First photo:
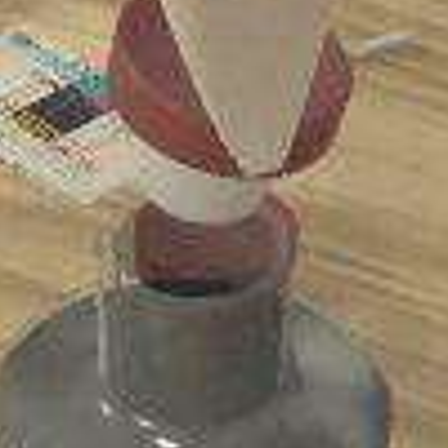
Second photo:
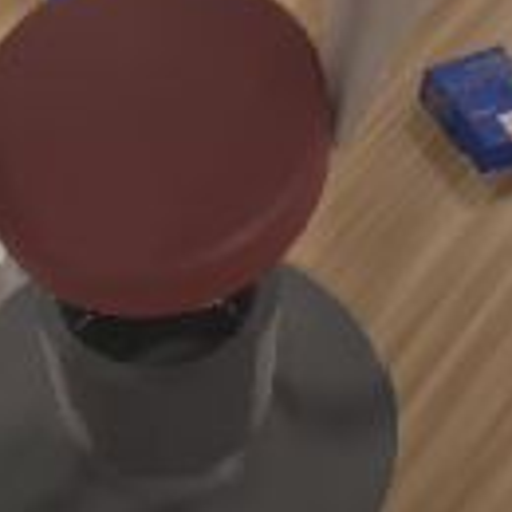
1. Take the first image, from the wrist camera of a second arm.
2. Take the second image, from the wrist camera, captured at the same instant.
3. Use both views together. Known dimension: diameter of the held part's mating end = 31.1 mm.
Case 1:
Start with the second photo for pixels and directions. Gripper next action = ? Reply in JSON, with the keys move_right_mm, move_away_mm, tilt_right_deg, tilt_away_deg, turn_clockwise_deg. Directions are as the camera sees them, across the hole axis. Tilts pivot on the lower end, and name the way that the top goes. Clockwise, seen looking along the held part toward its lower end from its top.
{"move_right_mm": -4.0, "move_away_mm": 1.6, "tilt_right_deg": 8, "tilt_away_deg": 9, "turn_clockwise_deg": 0}
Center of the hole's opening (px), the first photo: [195, 244]
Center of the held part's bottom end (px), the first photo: [199, 178]
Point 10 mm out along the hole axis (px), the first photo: [196, 204]
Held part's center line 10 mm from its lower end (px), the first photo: [210, 139]
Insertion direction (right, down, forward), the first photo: [-0.05, 0.69, 0.72]
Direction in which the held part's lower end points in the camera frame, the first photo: [-0.25, 0.60, 0.76]
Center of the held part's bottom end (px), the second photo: [180, 233]
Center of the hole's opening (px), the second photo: [155, 277]
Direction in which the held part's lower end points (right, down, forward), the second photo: [0.19, 0.40, 0.90]
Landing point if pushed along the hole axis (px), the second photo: [182, 284]
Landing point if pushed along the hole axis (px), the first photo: [197, 230]
